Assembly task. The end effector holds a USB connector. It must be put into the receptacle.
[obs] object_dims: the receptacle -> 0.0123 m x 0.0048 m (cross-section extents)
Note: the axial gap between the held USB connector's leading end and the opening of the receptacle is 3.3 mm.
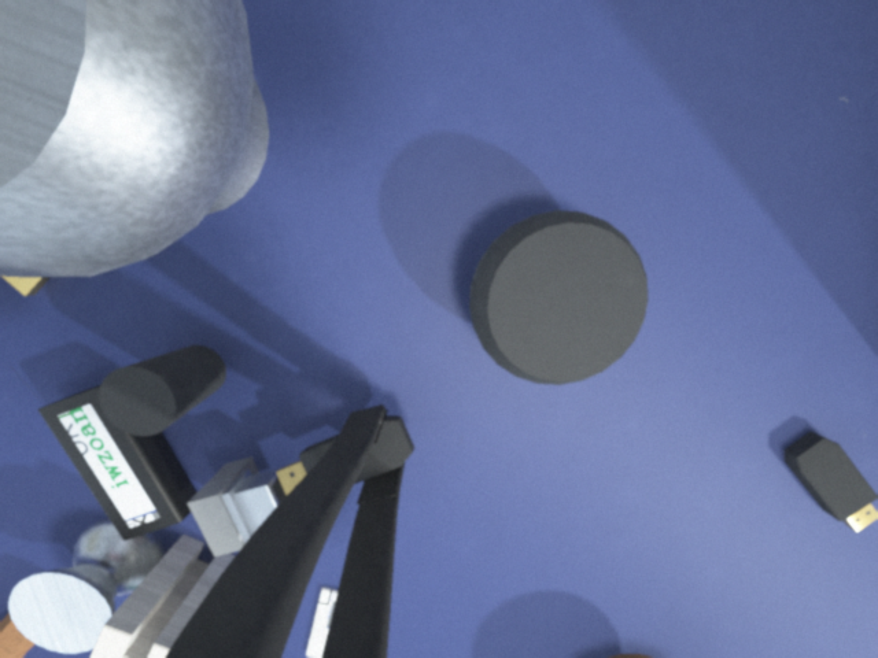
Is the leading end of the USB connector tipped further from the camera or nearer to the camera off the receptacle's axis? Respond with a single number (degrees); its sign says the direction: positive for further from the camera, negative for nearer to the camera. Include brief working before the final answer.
If it were straight, the USB connector would be seen about 60° from end-on
It's seen about 57° from end-on
Its rear end leans 60 - 57 = 3° nearer to the camera, so its leading end points further from the camera
Answer: 3

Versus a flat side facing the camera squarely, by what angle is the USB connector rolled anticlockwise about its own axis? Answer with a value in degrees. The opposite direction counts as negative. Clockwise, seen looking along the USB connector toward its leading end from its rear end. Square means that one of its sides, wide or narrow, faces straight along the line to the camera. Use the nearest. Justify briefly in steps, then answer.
Across its leading end, its midline runs from (278, 469) to (290, 497)
Square to the camera, that would run from (280, 468) to (288, 499)
So it's rolled about 14° anticlockwise
Answer: 14

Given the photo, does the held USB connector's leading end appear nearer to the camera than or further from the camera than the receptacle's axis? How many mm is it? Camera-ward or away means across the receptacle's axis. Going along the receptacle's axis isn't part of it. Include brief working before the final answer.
Leading end at (284, 483), receptacle at (281, 496)
Gap along the axis ≈ 3.3 mm
Pushed straight in, it lands at (276, 485)
Its miss has a component of 3.5 px nearer to the camera
Scale that way ≈ 1.46 px/mm
Offset = 3.5 / 1.46 = 2.4 mm
Answer: 2.4 mm nearer

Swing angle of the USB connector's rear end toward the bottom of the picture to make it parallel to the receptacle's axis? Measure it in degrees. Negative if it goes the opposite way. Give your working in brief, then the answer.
Leading end at (284, 483)
50 mm back along its center line: (400, 436)
If it were straight, that would be at (407, 450)
The difference has a component of 14.8 px toward the top of the picture
At about 2.72 px/mm, that's 14.8 / 2.72 = 5.4 mm
Its rear end leans asin(5.4 / 50) = 6° that way, so its leading end points toward the bottom of the picture
Answer: 6

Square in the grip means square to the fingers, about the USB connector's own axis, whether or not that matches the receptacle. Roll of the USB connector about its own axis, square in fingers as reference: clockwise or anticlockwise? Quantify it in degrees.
14 degrees clockwise

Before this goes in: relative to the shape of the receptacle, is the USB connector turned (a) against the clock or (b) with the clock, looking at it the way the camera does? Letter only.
b

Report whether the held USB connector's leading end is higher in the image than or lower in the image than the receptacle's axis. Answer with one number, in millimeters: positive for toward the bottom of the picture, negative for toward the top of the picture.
-4.3

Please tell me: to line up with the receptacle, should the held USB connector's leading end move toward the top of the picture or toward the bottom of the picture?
Down
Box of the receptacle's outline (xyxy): [272, 479, 289, 513]
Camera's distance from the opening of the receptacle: 16.7 cm
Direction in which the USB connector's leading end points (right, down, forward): [-0.92, 0.39, 0.08]
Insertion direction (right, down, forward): [-0.96, 0.27, 0.05]
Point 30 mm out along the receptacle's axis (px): (353, 476)
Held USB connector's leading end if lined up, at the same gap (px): (289, 494)
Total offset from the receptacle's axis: 4.9 mm
